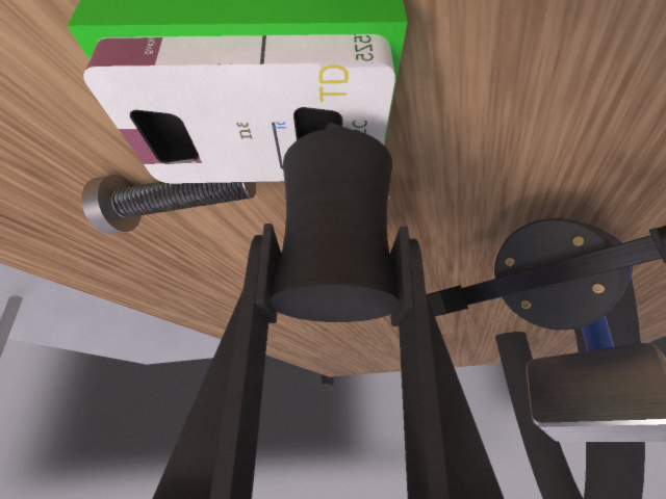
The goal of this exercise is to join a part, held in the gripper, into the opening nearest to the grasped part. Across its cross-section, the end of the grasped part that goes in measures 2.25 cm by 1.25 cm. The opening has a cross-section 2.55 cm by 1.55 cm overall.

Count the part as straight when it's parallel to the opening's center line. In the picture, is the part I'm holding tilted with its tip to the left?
No

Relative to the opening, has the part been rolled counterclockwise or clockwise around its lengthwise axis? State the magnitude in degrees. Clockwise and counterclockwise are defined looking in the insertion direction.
12° clockwise

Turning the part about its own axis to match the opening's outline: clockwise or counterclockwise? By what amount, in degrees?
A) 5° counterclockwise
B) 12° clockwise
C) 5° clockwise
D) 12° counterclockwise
D

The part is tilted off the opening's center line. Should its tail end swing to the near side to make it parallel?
yes

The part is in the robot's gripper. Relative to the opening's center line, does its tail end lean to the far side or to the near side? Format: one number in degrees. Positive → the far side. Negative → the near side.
+2
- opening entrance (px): (319, 136)
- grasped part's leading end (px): (337, 147)
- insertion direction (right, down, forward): [-0.03, -0.89, 0.45]
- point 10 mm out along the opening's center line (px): (319, 158)
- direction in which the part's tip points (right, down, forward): [0.02, -0.91, 0.42]
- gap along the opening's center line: 5.5 mm
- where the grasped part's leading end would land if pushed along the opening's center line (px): (337, 135)
